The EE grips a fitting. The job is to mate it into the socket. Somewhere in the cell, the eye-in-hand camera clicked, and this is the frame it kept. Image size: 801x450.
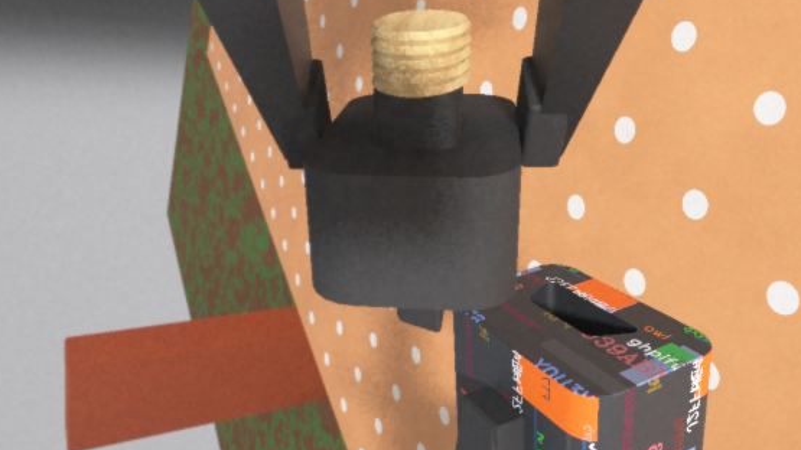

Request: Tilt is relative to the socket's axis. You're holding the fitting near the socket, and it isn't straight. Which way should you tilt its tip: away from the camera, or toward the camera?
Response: toward
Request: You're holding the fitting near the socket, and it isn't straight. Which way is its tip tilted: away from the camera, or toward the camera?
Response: away
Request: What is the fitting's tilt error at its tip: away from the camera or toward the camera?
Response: The tip is off by 3° away from the camera.
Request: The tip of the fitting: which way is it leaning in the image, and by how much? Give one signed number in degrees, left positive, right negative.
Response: 2°
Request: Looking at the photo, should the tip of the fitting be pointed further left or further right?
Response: It should be pointed further right.
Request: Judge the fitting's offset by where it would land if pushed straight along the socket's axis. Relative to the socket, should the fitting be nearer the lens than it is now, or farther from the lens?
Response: Farther
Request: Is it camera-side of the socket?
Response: Yes.
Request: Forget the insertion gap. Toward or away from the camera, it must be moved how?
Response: Away from the camera
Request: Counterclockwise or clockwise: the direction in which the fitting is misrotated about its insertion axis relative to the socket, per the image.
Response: clockwise
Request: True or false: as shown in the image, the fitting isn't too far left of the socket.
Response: False
